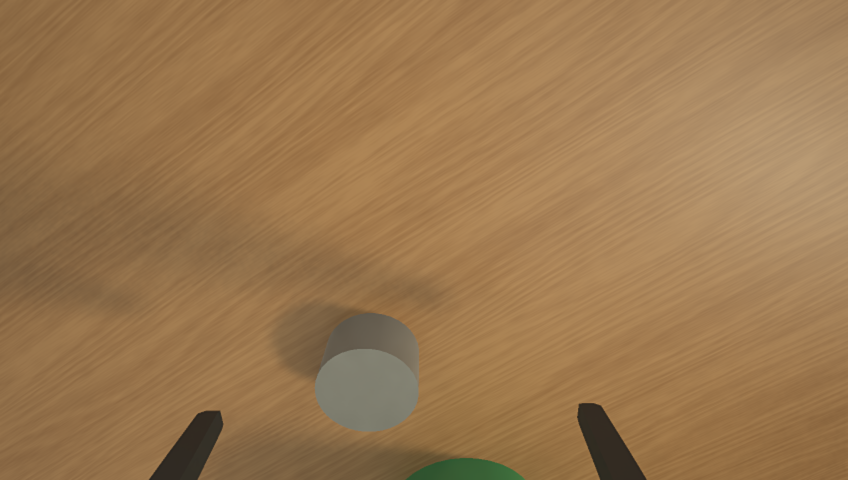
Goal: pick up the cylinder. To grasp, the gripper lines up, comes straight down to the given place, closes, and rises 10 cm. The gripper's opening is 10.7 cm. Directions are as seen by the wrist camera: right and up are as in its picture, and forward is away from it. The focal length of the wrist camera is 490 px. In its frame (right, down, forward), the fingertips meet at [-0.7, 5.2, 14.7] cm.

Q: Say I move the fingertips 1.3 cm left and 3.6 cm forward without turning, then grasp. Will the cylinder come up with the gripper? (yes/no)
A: yes

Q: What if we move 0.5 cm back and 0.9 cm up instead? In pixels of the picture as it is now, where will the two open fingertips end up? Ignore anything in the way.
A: [214, 394] and [583, 387]

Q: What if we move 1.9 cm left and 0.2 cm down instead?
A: [157, 423] and [513, 416]

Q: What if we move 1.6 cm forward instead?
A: [241, 400] and [563, 393]

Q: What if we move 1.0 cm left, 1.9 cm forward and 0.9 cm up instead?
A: [217, 370] and [531, 364]

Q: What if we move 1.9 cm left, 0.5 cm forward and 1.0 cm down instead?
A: [166, 443] and [510, 436]

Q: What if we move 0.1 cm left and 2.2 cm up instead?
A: [217, 345] and [573, 338]

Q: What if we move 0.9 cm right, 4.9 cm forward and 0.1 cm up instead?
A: [295, 370] and [563, 364]

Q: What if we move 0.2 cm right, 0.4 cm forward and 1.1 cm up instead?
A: [234, 375] and [580, 368]
